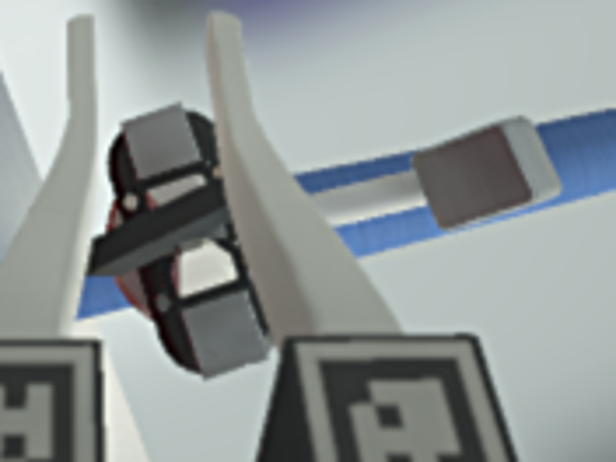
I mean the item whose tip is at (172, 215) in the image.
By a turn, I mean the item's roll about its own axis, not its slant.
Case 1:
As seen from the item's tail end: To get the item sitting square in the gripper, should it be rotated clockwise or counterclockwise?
Counterclockwise
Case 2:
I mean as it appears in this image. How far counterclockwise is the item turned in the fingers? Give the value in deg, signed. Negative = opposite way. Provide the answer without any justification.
+7
